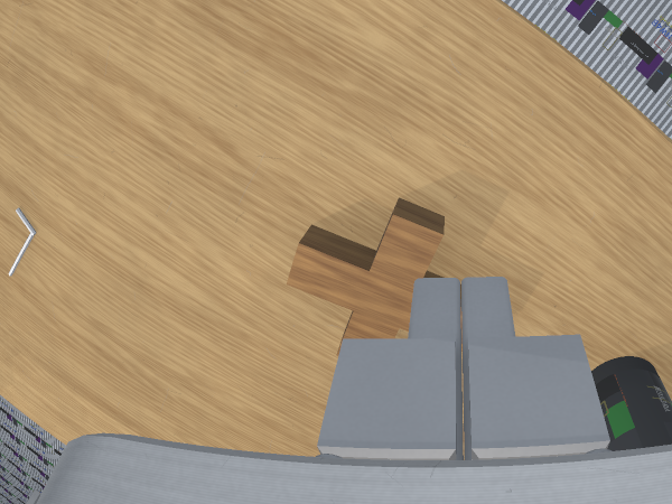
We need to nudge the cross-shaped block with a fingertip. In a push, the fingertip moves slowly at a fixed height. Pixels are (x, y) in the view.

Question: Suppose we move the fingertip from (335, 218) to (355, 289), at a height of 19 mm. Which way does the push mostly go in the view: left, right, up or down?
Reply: down

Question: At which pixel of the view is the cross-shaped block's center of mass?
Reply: (387, 289)

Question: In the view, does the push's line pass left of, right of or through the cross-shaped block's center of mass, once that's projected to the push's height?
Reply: Left of it

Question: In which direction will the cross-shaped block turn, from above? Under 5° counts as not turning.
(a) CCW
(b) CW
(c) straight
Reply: a
